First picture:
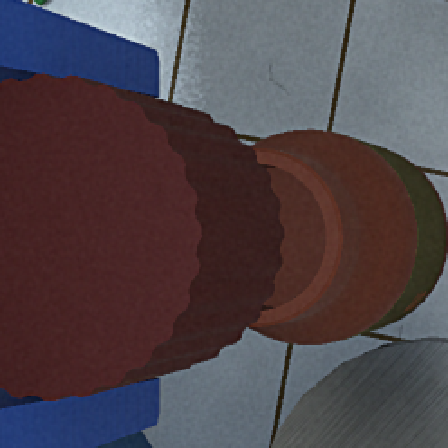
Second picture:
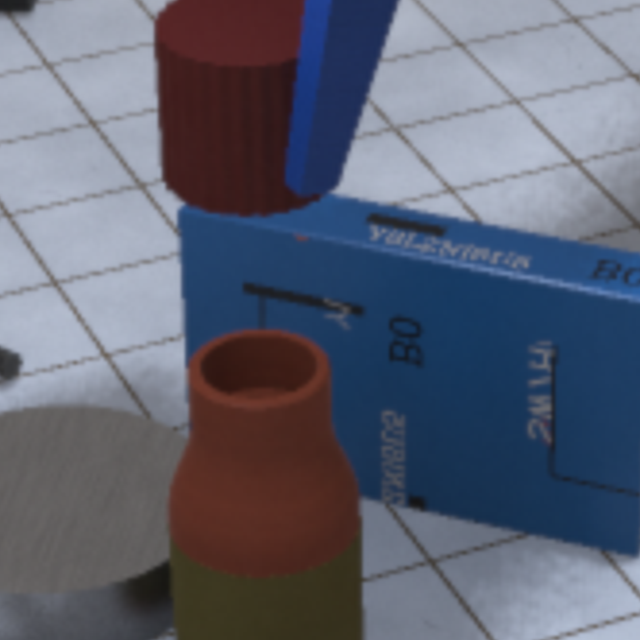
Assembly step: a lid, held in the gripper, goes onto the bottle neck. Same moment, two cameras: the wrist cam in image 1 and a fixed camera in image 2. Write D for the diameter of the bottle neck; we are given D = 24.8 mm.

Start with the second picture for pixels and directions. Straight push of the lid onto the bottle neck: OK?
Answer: Yes. It's lined up and straight, so guide it straight on.
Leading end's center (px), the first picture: (154, 237)
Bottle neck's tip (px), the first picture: (254, 237)
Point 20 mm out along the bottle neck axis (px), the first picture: (207, 237)
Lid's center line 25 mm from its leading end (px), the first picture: (56, 237)
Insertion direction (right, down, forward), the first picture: [0.18, 0.00, 0.98]
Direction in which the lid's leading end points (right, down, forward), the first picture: [0.19, 0.00, 0.98]
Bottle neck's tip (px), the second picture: (258, 366)
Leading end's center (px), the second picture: (251, 171)
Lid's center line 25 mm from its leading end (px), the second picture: (246, 35)
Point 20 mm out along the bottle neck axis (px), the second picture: (254, 266)
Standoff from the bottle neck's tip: 38.3 mm
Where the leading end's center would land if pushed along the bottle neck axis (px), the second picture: (259, 366)
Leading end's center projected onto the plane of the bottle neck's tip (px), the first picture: (254, 237)
